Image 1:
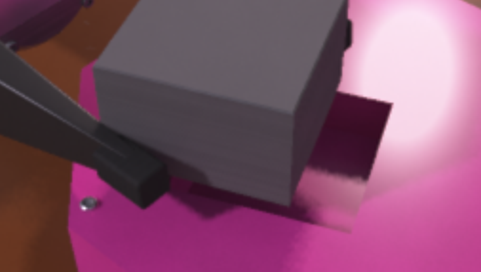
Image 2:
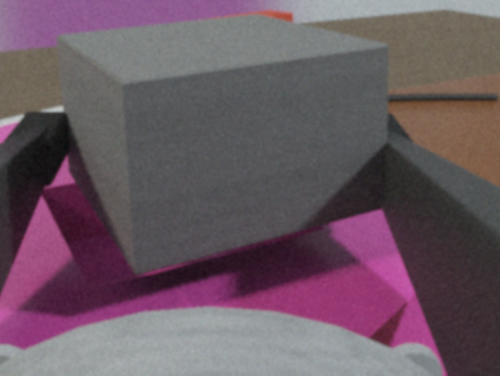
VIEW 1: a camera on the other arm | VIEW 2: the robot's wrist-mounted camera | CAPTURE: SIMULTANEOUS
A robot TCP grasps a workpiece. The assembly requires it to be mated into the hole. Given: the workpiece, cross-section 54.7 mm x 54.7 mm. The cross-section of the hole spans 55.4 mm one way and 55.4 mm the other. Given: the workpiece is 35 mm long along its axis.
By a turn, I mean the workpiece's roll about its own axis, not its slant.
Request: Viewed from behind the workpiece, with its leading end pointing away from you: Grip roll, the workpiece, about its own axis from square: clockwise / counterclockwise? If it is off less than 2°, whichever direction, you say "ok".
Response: counterclockwise

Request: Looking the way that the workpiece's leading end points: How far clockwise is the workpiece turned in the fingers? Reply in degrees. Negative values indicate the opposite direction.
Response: -24

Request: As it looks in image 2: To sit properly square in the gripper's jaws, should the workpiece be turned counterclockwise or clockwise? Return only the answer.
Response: clockwise

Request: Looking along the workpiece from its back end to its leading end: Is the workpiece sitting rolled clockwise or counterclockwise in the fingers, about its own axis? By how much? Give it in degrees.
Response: counterclockwise, 24°
